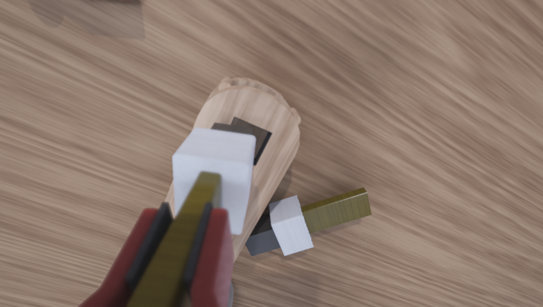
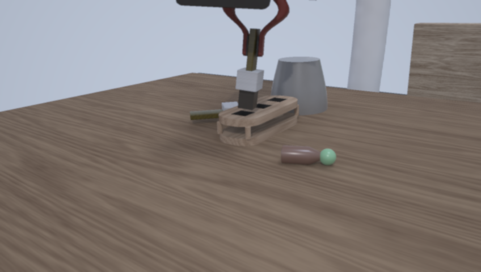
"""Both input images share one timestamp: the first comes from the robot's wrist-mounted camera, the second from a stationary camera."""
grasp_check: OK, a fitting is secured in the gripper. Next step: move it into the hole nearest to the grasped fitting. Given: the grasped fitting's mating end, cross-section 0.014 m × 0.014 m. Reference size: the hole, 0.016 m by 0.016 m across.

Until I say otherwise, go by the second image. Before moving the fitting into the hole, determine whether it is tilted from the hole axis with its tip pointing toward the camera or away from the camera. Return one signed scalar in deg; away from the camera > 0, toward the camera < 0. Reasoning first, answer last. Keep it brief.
If it were straight, the fitting would be seen about 76° from end-on
It's seen about 77° from end-on
Its back end leans 77 - 76 = 1° away from the camera, so its tip points toward the camera
Final answer: -1
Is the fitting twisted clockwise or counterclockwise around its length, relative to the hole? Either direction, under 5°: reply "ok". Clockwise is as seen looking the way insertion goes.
counterclockwise
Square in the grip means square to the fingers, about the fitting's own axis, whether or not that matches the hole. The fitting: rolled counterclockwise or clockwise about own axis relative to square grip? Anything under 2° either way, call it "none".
clockwise
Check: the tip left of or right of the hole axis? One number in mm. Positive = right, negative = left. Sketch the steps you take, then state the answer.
Tip at (247, 107), hole at (243, 113)
Gap along the axis ≈ 6.0 mm
Pushed straight in, it lands at (247, 114)
Its miss has a component of 4.3 px right
Scale that way ≈ 1.09 px/mm
Offset = 4.3 / 1.09 = 3.9 mm
Final answer: +3.9
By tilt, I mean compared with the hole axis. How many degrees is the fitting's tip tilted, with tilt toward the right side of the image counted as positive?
-7°
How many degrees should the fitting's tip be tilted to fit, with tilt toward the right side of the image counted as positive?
7°
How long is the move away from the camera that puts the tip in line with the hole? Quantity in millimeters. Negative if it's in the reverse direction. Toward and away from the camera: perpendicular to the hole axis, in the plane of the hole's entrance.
+3.8
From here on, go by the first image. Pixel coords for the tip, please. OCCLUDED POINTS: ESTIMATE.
(232, 141)
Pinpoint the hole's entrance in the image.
(245, 142)
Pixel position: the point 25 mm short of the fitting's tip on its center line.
(217, 177)
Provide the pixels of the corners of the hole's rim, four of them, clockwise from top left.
(234, 117), (271, 133), (255, 165), (219, 151)
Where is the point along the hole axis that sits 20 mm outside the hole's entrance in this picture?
(244, 165)
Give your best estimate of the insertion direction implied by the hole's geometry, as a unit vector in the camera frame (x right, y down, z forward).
[-0.07, -0.43, 0.90]
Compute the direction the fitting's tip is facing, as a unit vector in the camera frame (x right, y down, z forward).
[0.05, -0.47, 0.88]
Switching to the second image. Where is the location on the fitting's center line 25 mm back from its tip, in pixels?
(250, 80)
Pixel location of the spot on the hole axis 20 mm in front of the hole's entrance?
(242, 91)
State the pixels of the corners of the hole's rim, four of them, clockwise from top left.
(230, 114), (240, 110), (254, 112), (245, 116)
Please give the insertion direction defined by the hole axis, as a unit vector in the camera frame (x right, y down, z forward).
[0.03, 0.95, 0.32]
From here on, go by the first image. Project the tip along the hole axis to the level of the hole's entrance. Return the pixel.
(233, 135)
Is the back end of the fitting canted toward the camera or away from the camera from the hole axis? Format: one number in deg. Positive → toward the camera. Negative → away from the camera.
-3
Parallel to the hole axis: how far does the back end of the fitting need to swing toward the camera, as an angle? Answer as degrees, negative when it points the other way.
+3
